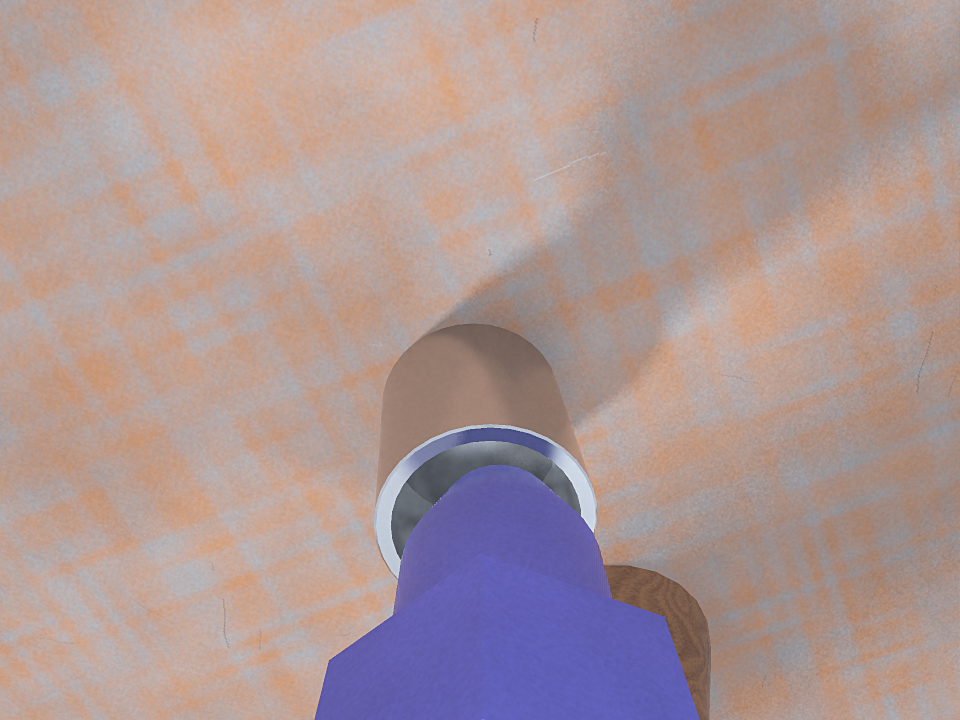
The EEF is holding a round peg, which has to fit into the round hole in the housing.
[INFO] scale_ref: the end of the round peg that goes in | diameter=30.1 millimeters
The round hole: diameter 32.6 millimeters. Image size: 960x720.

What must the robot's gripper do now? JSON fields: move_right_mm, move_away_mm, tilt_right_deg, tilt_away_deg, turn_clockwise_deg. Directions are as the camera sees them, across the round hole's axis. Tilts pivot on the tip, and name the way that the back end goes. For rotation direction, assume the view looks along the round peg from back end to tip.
{"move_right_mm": -2.2, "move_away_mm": 2.7, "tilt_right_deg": 3, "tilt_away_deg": 6, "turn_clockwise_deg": 0}

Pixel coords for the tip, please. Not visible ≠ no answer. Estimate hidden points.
(498, 517)

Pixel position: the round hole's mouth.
(486, 524)

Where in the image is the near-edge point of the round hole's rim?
(474, 442)

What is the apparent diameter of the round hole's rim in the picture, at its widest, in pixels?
190

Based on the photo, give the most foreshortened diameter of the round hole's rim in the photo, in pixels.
159

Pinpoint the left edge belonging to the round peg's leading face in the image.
(441, 524)

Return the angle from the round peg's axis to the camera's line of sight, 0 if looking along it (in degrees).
27.9

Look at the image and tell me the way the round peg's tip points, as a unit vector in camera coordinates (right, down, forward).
[0.00, -0.32, 0.95]

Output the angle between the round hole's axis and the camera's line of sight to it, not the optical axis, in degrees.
34.3

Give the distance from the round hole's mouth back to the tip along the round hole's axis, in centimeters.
0.24

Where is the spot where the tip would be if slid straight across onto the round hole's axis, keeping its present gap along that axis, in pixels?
(487, 532)

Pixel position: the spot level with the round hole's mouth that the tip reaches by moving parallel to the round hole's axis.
(497, 509)

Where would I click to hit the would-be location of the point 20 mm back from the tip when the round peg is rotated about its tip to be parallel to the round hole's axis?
(510, 593)
